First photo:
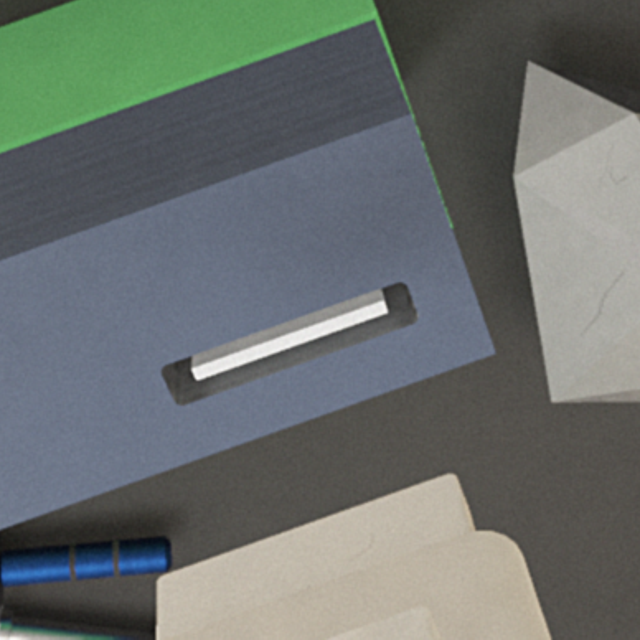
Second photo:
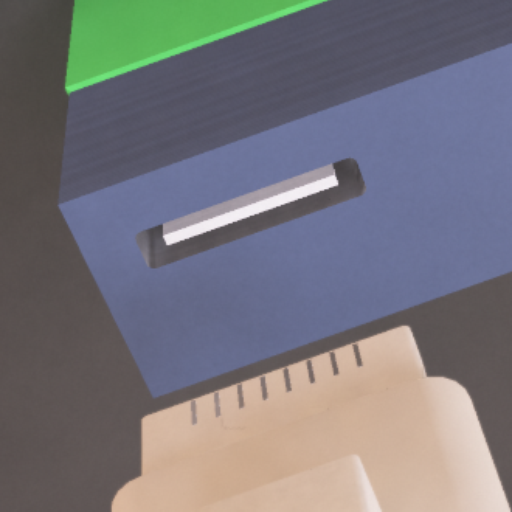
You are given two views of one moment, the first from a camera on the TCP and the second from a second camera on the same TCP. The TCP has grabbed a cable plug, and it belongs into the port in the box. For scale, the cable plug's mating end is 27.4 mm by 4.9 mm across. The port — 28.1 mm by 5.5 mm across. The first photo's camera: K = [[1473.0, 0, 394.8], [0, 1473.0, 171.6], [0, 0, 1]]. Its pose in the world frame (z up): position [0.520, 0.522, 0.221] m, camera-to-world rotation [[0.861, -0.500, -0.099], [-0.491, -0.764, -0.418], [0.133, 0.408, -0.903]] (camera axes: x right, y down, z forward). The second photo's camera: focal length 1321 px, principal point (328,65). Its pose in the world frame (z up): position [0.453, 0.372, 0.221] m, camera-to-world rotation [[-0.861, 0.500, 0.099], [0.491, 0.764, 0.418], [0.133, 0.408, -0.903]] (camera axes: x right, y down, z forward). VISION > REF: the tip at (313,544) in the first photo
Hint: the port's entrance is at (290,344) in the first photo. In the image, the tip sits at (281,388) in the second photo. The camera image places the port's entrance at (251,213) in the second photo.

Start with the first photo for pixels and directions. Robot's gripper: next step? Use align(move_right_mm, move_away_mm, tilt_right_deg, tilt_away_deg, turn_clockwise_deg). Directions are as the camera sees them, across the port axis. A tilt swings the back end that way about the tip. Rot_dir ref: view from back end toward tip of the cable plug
align(0.3, -0.1, 0, 0, 0)
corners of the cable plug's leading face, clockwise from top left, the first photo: (155,576), (454,470), (470,512), (176,617)
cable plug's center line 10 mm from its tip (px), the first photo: (324,622)
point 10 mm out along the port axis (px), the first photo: (297,395)
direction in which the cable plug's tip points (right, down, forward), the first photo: [-0.14, -0.40, 0.90]
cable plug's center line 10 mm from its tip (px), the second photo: (292,458)
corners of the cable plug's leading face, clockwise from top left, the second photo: (139,416), (407,322), (422,360), (158,452)
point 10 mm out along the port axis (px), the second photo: (258,258)
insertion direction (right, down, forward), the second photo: [-0.13, -0.41, 0.90]
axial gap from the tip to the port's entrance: 33.5 mm
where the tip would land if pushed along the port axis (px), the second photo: (253,212)
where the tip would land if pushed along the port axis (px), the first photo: (287,345)
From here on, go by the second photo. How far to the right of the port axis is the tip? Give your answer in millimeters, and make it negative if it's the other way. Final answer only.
0.3
